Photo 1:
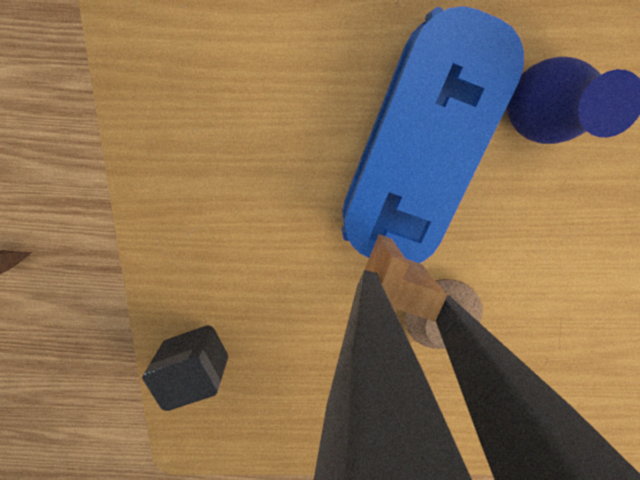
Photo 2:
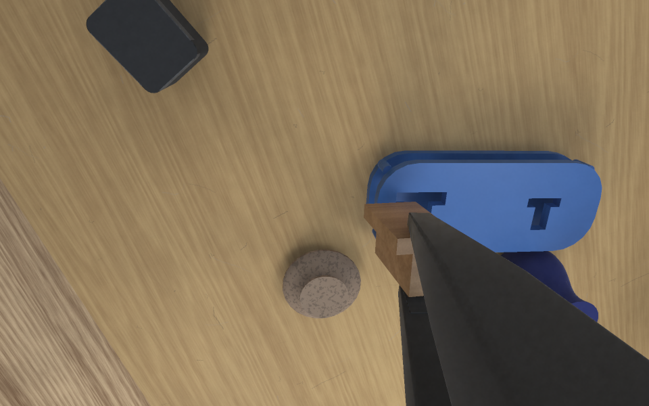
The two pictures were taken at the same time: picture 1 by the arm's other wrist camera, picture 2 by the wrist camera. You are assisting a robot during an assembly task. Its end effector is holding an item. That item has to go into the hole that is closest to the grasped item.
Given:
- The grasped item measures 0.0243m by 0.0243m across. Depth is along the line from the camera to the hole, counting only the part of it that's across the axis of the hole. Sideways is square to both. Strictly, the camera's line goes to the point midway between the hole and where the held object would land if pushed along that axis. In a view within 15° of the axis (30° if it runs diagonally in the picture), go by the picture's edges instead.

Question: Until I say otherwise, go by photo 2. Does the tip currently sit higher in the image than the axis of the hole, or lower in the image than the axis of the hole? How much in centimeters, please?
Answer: 0.04 cm lower
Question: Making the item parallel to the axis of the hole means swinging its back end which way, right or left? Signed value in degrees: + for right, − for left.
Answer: -6
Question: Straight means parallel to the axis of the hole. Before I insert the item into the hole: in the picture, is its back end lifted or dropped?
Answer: Lifted
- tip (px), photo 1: [393, 267]
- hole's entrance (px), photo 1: [402, 224]
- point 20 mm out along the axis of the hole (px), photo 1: [411, 238]
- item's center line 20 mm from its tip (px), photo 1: [401, 280]
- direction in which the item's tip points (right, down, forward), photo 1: [0.02, -0.23, 0.97]
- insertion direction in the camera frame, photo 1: [-0.01, -0.34, 0.94]
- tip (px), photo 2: [388, 227]
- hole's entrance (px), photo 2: [419, 216]
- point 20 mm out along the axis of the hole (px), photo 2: [433, 234]
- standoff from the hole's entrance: 1.07 cm
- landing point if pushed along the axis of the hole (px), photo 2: [382, 218]
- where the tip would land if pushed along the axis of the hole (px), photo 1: [389, 258]
